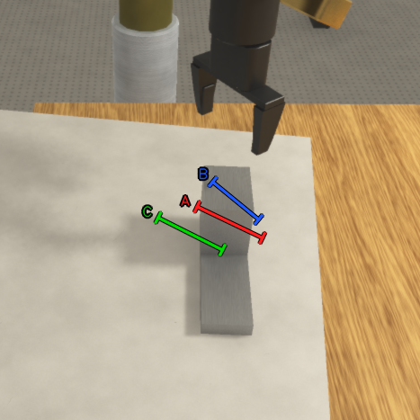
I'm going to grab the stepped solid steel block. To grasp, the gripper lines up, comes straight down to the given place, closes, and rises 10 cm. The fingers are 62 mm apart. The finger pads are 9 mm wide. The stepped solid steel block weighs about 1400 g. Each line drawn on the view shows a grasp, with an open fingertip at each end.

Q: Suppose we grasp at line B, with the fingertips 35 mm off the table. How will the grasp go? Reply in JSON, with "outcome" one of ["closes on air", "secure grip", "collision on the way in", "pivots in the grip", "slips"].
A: {"outcome": "slips"}
